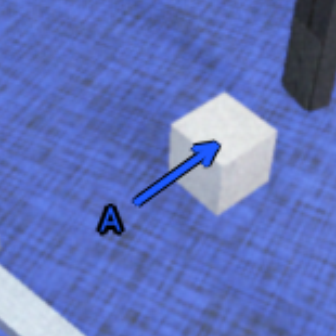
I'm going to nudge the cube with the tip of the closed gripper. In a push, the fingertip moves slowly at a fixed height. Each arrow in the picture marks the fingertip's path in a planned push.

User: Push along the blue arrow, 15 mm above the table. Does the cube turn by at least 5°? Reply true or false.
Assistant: true
